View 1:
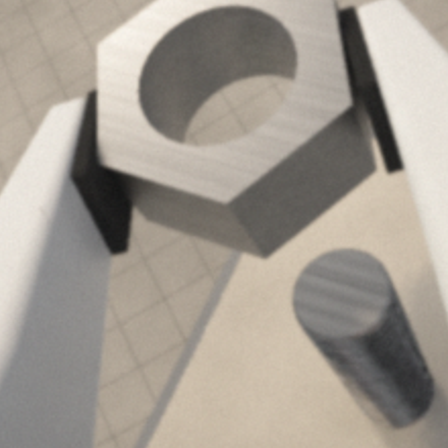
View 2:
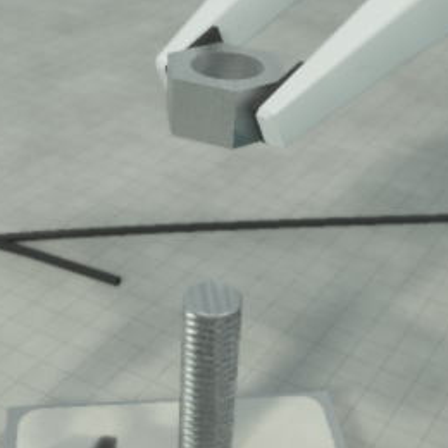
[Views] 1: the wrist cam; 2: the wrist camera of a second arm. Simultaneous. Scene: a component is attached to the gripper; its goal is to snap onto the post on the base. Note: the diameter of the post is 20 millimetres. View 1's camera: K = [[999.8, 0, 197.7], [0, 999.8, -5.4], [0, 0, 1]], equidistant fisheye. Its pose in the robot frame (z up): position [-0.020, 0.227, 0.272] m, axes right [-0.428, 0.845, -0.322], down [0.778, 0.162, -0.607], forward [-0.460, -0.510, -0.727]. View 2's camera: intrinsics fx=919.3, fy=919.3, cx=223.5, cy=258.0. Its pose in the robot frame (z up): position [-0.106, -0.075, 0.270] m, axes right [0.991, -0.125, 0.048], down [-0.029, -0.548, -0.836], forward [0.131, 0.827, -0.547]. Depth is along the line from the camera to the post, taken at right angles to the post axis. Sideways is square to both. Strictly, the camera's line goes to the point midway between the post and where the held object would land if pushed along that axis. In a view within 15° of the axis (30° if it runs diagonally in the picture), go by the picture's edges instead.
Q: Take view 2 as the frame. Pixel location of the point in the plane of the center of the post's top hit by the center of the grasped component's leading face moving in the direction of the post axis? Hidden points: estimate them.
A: (214, 295)

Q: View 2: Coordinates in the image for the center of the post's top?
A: (212, 297)

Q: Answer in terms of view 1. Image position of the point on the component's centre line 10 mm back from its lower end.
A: (232, 101)

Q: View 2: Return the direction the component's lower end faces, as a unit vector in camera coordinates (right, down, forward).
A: [-0.06, 0.84, 0.54]

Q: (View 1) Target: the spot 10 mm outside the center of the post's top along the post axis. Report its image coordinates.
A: (329, 273)

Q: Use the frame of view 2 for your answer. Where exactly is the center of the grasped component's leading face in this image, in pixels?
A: (224, 121)

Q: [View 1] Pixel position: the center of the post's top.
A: (340, 292)

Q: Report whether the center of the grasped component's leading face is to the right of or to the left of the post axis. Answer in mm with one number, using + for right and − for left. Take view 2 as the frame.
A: 0.7

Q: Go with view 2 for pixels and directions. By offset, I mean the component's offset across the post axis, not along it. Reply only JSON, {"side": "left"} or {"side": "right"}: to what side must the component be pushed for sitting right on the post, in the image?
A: {"side": "left"}

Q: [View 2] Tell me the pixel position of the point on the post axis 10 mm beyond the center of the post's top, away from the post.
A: (214, 271)

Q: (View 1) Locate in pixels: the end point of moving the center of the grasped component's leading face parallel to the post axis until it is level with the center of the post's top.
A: (344, 298)

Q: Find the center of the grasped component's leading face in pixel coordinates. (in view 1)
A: (254, 139)

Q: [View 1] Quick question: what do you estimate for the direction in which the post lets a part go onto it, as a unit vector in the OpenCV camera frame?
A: [0.32, 0.61, 0.73]

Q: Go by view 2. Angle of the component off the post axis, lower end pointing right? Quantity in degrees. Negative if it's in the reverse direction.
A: 0

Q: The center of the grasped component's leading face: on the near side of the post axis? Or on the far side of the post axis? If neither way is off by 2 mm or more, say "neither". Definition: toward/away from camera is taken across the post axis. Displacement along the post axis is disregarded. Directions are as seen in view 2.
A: neither

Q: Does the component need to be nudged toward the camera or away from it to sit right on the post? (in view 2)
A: Toward it

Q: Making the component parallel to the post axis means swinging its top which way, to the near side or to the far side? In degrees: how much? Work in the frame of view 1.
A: 0°
